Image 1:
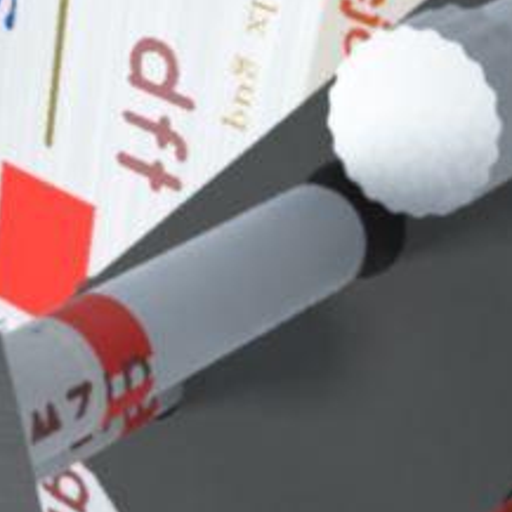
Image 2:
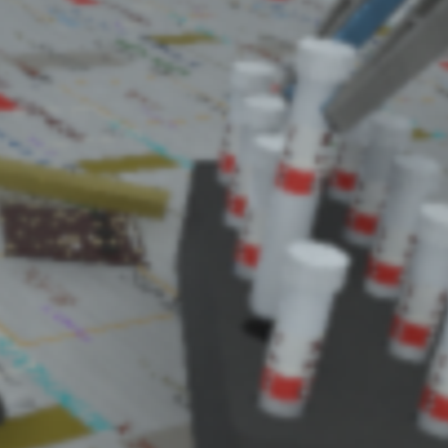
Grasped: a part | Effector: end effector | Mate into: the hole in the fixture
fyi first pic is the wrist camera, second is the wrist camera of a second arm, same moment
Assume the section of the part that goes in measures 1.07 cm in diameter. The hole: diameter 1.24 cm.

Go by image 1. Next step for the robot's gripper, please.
It's lined up and straight, so guide it straight in.
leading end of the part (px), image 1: (322, 235)
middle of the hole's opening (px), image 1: (351, 219)
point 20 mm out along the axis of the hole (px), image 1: (230, 285)
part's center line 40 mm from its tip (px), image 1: (48, 383)
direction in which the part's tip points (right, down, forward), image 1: [0.71, -0.39, 0.59]
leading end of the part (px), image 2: (269, 309)
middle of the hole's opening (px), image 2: (265, 330)
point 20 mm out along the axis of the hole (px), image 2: (281, 257)
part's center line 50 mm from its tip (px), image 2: (312, 116)
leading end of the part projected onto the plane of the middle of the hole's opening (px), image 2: (265, 329)
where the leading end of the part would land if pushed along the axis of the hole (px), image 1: (354, 217)
